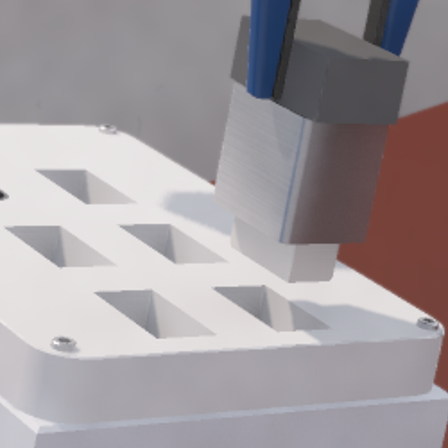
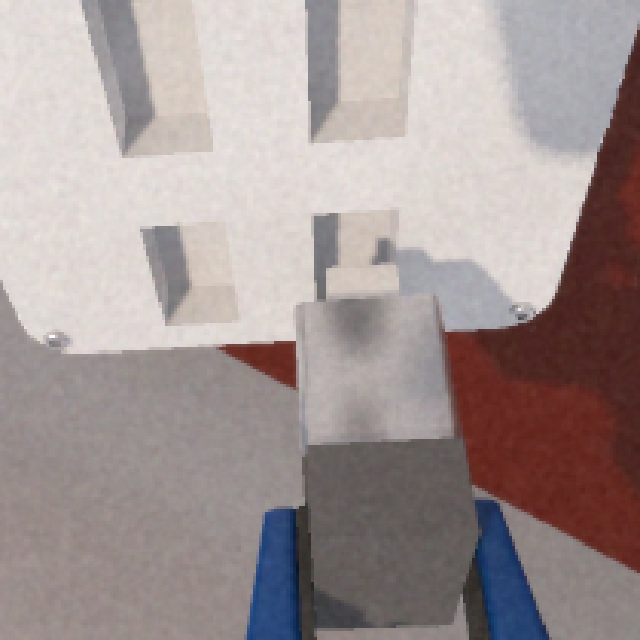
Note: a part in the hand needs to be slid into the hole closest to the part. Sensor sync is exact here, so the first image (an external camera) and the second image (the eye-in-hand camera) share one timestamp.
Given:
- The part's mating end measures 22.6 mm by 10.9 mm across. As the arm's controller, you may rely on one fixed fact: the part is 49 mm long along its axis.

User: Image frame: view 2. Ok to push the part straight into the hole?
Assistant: Yes. It's lined up and straight, so slide it straight in.
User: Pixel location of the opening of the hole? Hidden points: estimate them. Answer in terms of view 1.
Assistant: (271, 307)
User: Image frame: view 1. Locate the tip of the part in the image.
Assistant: (279, 264)
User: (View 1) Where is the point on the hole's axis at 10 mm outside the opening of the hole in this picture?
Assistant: (280, 262)
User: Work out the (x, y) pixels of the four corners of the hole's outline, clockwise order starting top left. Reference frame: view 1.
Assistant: (210, 287), (265, 285), (333, 328), (277, 332)
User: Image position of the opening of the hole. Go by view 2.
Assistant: (354, 266)
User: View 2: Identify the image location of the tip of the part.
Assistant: (359, 309)
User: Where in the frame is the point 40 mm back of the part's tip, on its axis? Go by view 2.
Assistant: (382, 527)
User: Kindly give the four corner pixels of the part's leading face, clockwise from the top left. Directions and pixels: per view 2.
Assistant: (327, 267), (394, 263), (387, 347), (328, 350)
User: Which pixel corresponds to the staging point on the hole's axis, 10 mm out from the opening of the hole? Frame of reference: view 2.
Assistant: (359, 311)
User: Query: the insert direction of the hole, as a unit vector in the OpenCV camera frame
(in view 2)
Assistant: [-0.01, -0.82, 0.57]
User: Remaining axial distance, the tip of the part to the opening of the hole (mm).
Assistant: 9.7 mm
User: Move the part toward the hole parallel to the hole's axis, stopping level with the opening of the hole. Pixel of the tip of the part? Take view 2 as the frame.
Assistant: (354, 266)
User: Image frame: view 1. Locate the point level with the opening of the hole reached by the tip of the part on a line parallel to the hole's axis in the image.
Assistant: (271, 307)
